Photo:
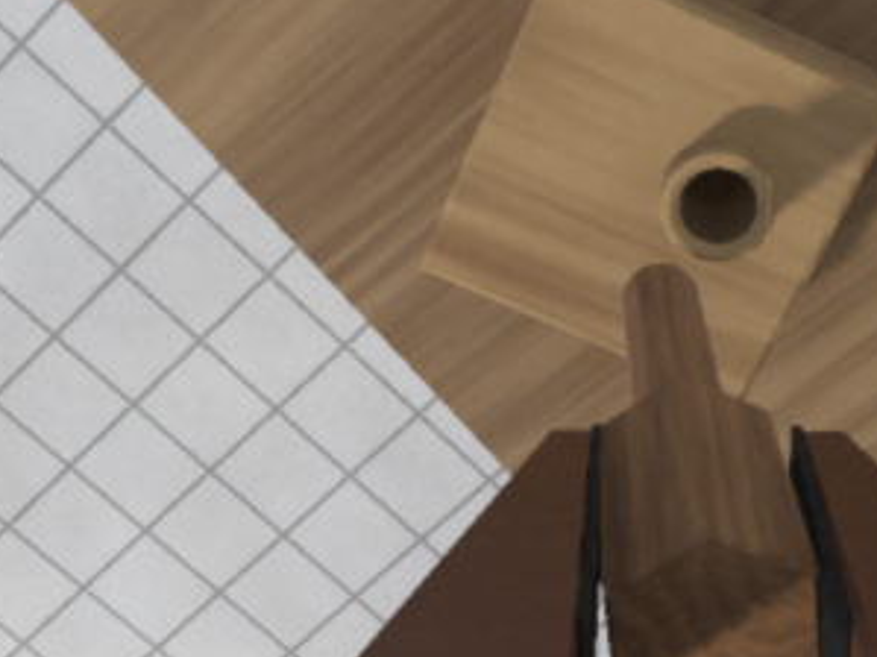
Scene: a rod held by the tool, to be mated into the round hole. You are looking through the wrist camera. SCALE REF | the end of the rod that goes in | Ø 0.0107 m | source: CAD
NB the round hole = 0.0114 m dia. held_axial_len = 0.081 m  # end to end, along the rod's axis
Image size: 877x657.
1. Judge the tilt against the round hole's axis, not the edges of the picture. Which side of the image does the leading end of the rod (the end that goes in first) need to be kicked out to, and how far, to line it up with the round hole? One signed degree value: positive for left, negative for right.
-2°
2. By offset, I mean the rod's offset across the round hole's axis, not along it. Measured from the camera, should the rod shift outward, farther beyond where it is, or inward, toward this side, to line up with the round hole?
Inward
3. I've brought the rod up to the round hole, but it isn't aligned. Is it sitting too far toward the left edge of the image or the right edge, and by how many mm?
The left edge, 10 mm
